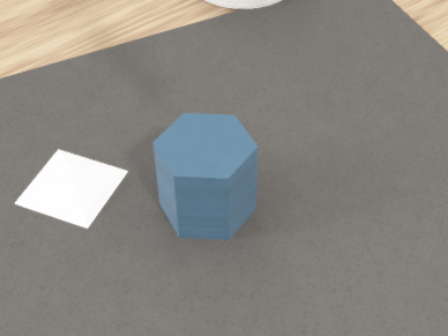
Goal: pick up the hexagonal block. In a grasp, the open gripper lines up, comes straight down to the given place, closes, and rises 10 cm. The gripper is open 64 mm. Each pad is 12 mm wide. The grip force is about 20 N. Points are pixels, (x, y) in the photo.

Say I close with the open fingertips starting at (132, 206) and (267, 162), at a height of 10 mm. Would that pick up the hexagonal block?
Yes
